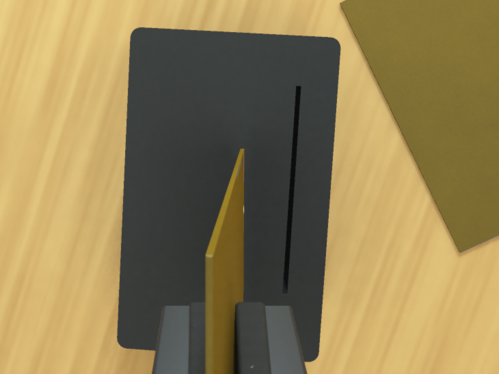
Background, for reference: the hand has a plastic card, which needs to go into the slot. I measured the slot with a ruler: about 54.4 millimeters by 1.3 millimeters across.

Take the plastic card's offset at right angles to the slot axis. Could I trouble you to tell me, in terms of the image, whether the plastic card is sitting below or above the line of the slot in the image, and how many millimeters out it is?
Below, 14.6 mm

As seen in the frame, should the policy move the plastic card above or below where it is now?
Above

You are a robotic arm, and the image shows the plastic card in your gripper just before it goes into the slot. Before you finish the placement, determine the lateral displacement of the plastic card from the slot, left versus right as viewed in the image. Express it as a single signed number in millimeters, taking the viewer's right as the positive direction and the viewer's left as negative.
-12.8 mm

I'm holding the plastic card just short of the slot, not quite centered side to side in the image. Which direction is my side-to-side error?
Leftward.

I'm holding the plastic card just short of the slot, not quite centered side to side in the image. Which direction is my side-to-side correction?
Rightward.

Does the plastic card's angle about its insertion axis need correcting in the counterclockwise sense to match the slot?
No.

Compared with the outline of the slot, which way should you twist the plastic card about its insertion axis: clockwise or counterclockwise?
Twist it clockwise.

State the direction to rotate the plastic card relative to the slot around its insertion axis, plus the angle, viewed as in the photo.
clockwise, 3°

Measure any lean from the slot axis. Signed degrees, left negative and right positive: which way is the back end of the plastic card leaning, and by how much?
-3°

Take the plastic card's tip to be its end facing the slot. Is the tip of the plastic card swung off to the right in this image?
Yes.
